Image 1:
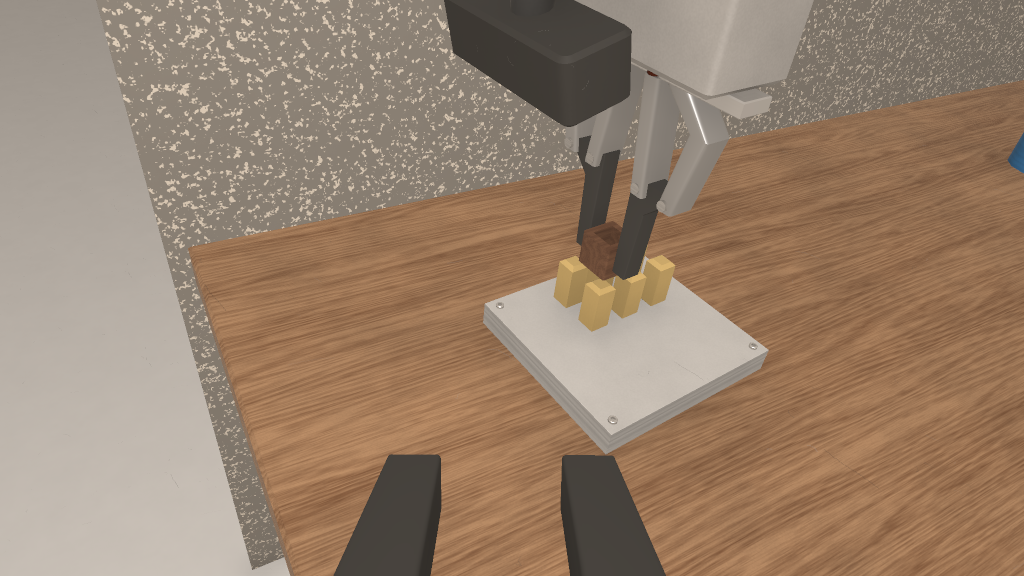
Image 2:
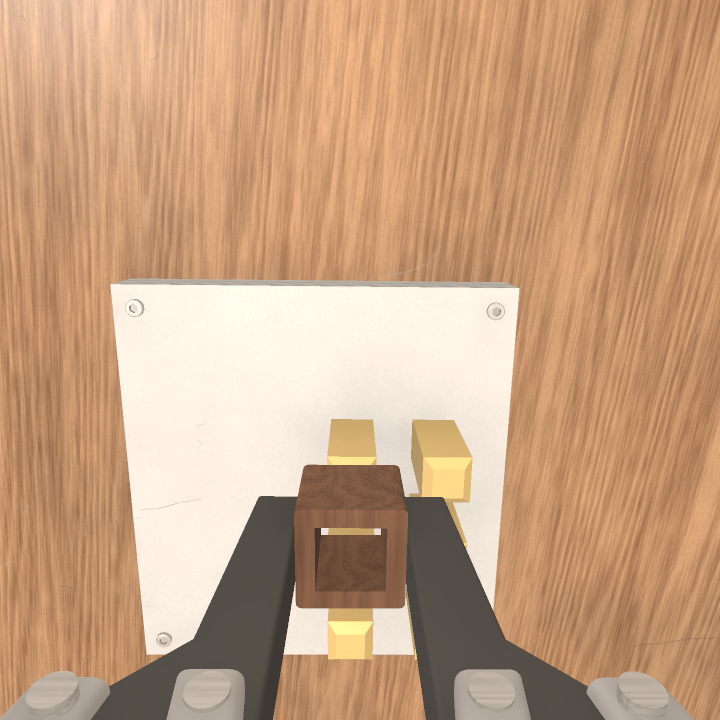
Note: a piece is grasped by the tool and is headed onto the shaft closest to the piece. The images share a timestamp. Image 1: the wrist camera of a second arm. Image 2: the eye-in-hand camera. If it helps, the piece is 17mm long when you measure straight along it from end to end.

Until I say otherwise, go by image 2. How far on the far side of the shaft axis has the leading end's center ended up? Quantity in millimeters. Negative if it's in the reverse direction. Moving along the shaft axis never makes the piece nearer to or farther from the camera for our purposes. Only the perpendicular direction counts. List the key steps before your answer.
Image 2: leading end at [351, 507], shaft at [351, 483]
Image 1: leading end at [604, 265], shaft at [601, 283]
Let g be the gap along the axis, d the offset away from image 2's camera, and s the offset to the right in image 2
s ≈ 0.0 mm
In image 2 it looks 4.5 mm out along the axis: 0.45 g + 0.89 d = 4.5
In image 1 it looks 8.5 mm out along the axis: 0.8 g + 0.44 d + 0.4 s = 8.5
Solving: g = 10.9 mm, d = -0.4 mm
Final answer: -0.4
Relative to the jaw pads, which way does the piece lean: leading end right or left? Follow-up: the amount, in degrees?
0 degrees
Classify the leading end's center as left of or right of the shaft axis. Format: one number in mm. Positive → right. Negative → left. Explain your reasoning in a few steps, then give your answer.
Leading end at [351, 507], shaft at [351, 483]
Gap along the axis ≈ 10.8 mm
Pushed straight on, it lands at [351, 481]
Its miss has a component of 0.2 px left
Scale that way ≈ 4.81 px/mm
Offset = 0.2 / 4.81 = 0.0 mm
Final answer: 0.0
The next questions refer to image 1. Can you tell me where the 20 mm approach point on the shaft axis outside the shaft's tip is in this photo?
[609, 248]
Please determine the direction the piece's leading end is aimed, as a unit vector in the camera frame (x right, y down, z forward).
[-0.09, 0.78, 0.62]
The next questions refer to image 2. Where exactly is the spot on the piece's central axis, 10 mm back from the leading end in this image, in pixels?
[351, 537]
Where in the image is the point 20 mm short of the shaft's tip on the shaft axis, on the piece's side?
[351, 536]
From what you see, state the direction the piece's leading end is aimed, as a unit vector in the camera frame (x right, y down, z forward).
[-0.01, -0.25, 0.97]
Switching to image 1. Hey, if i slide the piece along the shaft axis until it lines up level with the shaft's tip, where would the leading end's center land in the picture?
[600, 283]
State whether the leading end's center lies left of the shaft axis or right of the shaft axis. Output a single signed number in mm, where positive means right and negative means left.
-0.3
